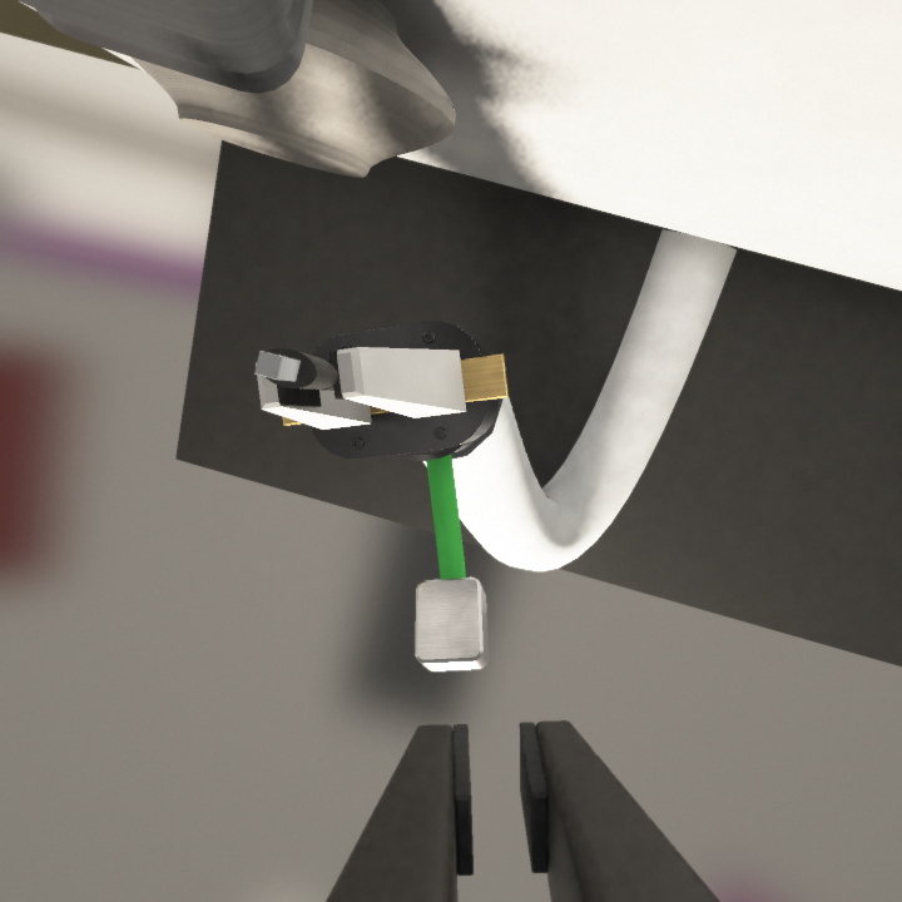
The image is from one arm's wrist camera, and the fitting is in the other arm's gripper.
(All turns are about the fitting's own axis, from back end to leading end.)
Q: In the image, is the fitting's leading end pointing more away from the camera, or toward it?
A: toward
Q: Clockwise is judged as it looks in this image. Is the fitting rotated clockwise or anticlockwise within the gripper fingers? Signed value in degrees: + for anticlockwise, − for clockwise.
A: -22
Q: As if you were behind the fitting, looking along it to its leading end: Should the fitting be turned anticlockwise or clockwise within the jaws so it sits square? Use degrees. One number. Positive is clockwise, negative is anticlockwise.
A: 22
